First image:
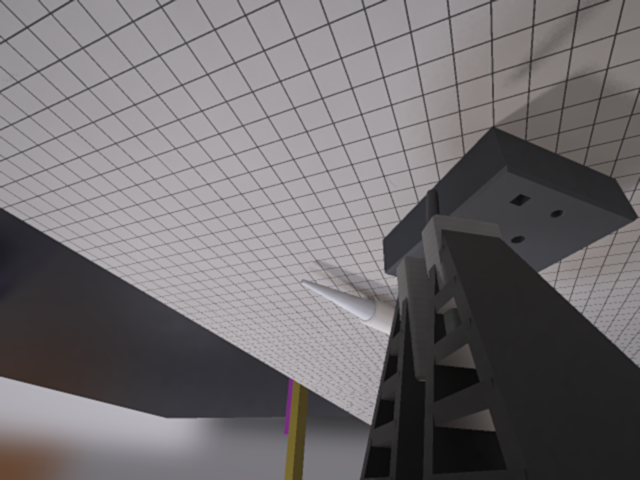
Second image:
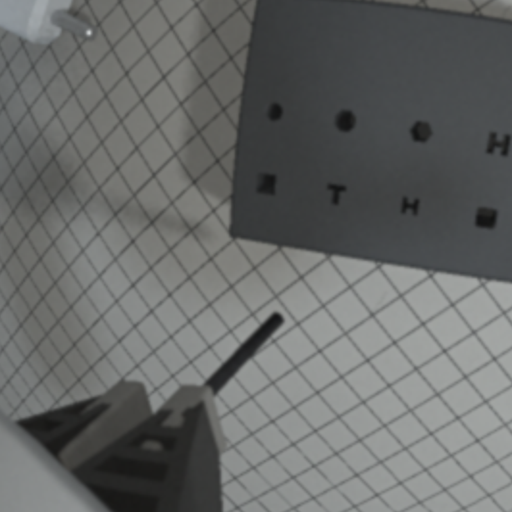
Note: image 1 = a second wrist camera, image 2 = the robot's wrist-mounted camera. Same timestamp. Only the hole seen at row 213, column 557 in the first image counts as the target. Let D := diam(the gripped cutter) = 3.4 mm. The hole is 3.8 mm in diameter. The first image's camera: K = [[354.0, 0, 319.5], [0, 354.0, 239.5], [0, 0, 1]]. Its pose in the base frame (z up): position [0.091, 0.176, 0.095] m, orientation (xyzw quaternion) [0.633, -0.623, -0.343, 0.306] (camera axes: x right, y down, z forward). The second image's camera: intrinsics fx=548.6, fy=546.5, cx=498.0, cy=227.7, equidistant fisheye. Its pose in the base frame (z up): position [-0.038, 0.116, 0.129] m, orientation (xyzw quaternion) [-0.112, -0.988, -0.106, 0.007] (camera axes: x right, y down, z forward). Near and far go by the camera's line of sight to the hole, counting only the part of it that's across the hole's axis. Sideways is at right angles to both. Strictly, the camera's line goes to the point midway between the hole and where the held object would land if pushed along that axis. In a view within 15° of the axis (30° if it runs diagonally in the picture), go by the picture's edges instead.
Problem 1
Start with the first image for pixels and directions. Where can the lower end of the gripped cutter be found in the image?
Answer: (432, 193)

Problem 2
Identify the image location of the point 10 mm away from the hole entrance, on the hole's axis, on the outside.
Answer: (568, 239)

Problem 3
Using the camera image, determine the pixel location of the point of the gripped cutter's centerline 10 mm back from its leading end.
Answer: (432, 209)

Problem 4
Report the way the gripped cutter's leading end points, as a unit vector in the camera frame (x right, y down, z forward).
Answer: [0.24, -0.53, 0.81]

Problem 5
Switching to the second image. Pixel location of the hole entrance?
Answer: (274, 111)

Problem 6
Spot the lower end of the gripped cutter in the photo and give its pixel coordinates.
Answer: (279, 317)

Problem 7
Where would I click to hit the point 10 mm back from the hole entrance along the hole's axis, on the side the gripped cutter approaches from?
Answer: (255, 112)

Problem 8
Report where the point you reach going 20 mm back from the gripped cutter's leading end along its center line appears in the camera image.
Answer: (224, 373)

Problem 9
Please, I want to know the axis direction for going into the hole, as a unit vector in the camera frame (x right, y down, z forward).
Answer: [-0.04, -0.21, 0.98]

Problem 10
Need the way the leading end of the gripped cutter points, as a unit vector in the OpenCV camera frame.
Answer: [0.27, -0.45, 0.85]

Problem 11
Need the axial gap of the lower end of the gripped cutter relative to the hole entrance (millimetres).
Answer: 3.1 mm

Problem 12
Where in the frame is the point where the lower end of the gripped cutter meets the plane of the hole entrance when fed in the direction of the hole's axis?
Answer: (283, 312)

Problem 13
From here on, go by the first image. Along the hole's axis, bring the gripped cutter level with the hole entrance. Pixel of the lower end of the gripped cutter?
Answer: (430, 186)

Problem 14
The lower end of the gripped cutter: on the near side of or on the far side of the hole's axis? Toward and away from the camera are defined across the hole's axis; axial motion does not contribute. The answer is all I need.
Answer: near side

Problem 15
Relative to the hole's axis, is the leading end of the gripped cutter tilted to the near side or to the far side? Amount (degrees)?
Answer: far side, 24°

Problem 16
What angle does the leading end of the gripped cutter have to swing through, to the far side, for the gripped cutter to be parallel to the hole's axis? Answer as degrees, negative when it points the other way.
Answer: -24

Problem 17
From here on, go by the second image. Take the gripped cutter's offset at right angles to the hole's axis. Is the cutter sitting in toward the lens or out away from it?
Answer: out

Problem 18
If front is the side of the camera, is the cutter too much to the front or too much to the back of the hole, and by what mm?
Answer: Too much to the back, 19.8 mm.

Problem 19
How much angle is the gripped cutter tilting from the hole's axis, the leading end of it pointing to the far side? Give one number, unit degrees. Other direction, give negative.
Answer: -23

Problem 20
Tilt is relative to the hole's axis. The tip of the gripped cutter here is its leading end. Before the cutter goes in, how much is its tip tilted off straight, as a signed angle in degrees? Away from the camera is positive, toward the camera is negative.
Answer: -23°
